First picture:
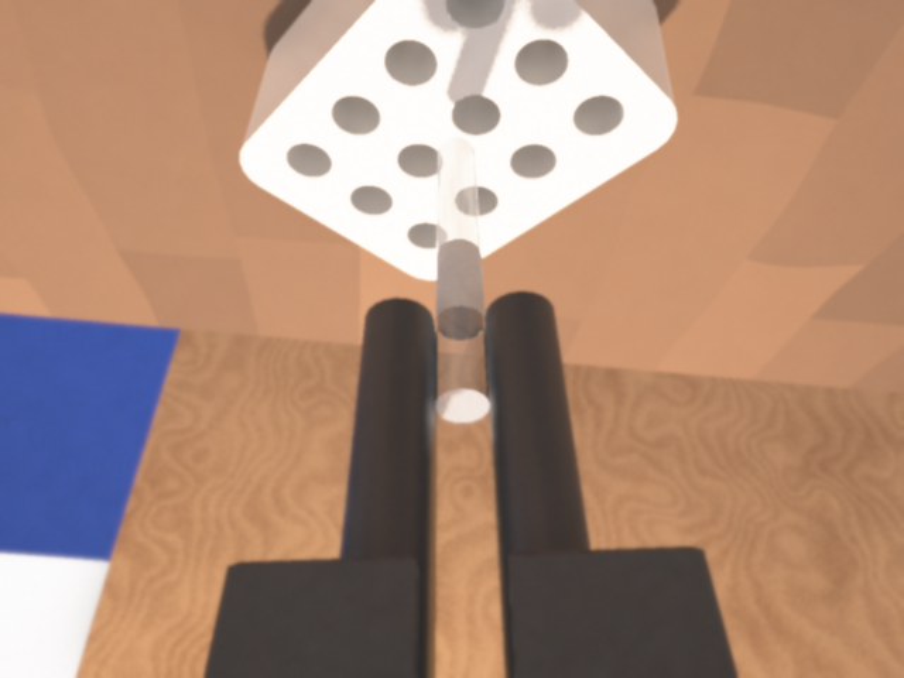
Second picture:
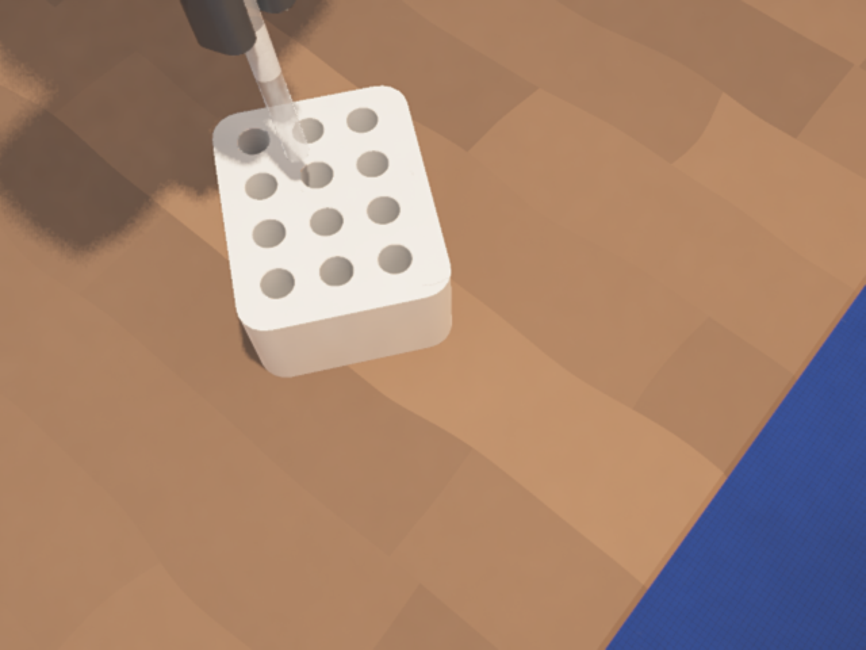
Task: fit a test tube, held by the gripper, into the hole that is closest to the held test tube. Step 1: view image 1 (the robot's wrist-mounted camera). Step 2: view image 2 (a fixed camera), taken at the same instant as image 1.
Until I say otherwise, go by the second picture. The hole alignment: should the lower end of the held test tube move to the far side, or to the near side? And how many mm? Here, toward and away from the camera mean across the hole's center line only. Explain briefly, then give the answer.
The second picture: tip at (298, 154), hole at (317, 174)
The first picture: tip at (456, 152), hole at (476, 116)
Let g be the gap along the axis, d the offset away from the second picture's camera, and s the offset to the right in the second picture
s ≈ -4.5 mm
In the second picture it looks 7.9 mm out along the axis: 0.59 g + 0.8 d + 0.01 s = 7.9
In the first picture it looks 7.6 mm out along the axis: 0.64 g - 0.59 d + 0.5 s = 7.6
Solving: g = 14.6 mm, d = -0.8 mm
Final answer: far side, 0.8 mm

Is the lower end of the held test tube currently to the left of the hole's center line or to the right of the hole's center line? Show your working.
Tip at (298, 154), hole at (317, 174)
Gap along the axis ≈ 14.6 mm
Pushed straight in, it lands at (305, 179)
Its miss has a component of 12.8 px left
Scale that way ≈ 2.88 px/mm
Offset = 12.8 / 2.88 = 4.4 mm
Final answer: left

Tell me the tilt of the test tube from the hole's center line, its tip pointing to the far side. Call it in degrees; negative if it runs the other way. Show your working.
If it were straight, the test tube would be seen about 38° from end-on
It's seen about 48° from end-on
Its tail end leans 48 - 38 = 10° to the far side, so its tip points to the near side
Final answer: -10
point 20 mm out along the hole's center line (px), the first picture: (473, 178)
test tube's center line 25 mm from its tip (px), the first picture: (458, 223)
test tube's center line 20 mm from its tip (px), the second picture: (281, 109)
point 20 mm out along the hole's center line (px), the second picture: (308, 138)
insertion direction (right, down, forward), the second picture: [0.03, 0.44, 0.90]
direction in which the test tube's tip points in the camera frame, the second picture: [0.15, 0.56, 0.82]
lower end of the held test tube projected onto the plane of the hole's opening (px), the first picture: (459, 108)

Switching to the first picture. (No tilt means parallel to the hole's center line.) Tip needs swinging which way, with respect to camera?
Toward the camera.

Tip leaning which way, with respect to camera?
Away from the camera.
